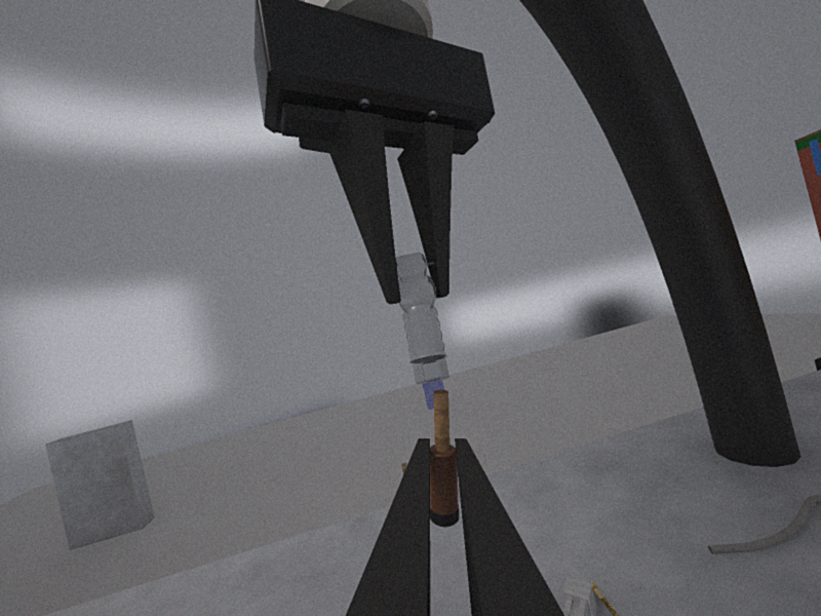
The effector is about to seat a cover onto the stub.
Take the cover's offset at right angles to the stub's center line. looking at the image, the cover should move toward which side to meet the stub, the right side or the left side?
the right side
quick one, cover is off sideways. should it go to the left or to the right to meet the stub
to the right
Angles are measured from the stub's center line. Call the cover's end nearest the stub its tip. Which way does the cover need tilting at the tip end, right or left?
Left
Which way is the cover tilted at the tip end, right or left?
Right
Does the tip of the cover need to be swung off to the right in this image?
No.
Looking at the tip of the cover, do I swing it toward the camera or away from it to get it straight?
Away
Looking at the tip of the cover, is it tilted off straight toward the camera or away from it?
Toward
